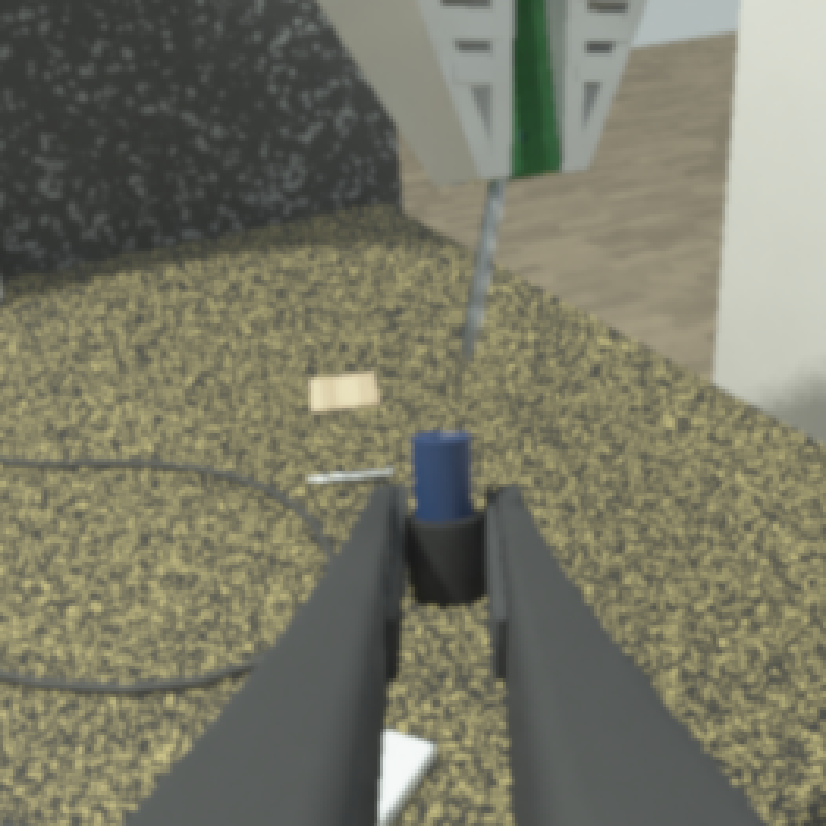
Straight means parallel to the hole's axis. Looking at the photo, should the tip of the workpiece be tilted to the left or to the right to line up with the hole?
To the right.
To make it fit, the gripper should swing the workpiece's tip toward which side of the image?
Right
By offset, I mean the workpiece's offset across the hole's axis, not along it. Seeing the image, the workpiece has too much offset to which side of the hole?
The right
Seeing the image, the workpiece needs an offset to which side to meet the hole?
The left
